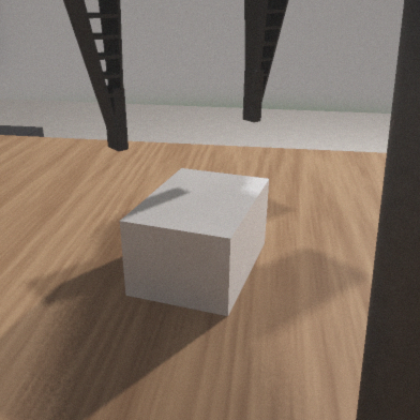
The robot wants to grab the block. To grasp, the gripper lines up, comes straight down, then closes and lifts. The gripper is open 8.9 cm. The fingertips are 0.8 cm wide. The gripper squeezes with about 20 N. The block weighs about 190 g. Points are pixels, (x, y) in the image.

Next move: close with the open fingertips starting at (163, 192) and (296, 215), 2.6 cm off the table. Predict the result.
It's held firmly, and lifts cleanly.
